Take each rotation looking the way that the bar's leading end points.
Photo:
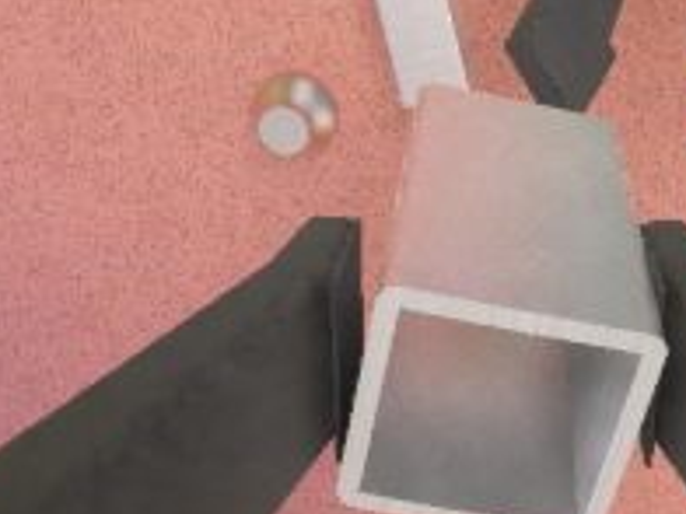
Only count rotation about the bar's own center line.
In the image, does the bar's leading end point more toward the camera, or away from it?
away

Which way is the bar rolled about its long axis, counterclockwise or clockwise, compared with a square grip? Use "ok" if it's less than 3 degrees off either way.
clockwise
